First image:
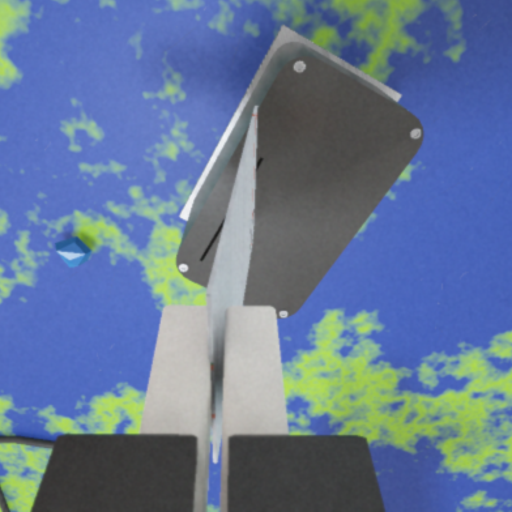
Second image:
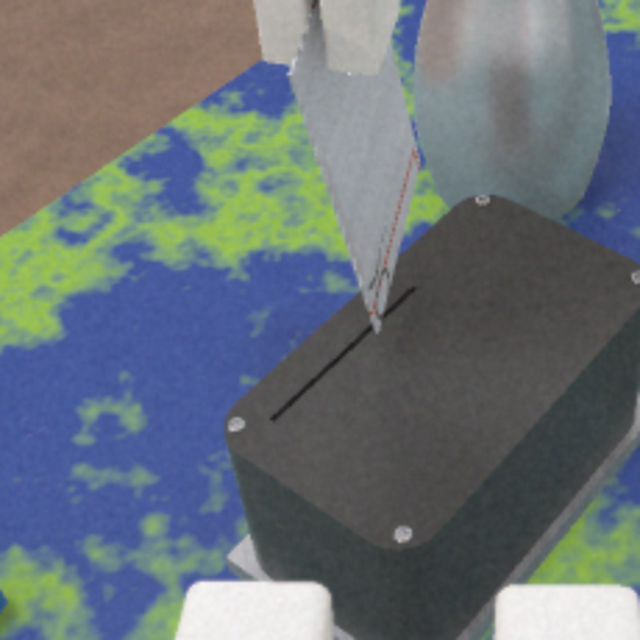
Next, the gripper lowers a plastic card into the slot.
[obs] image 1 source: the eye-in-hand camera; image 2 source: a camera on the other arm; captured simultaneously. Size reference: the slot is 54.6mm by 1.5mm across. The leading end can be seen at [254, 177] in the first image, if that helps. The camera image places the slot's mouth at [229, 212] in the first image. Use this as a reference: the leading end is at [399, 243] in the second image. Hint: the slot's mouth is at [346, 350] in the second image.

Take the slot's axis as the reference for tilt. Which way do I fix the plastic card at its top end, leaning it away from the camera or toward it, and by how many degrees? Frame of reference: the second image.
Away from the camera, 7°
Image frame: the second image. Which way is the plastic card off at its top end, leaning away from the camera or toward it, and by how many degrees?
Toward the camera, 7°
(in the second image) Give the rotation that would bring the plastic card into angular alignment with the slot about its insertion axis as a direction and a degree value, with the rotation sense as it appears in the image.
clockwise 27 deg
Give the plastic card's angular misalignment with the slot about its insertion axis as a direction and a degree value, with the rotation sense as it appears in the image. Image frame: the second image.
anticlockwise 27 deg
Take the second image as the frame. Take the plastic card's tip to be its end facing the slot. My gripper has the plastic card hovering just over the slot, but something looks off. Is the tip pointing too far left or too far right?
Too far right.
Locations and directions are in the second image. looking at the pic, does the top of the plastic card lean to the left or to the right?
left
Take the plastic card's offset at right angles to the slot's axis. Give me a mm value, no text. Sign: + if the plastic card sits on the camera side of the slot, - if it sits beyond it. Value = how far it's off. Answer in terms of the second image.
-19
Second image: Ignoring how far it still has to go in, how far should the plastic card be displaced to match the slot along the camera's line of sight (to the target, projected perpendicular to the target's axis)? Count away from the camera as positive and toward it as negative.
-19 mm
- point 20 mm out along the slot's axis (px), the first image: [226, 236]
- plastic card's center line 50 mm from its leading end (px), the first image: [235, 270]
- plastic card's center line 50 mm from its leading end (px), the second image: [359, 104]
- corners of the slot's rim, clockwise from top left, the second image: [271, 416], [411, 287], [415, 290], [276, 419]
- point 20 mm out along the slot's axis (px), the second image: [339, 295]
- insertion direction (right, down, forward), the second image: [0.02, 0.70, 0.72]
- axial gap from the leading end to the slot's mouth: 17 mm
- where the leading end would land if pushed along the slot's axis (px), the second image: [402, 289]
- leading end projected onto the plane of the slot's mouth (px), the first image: [254, 161]
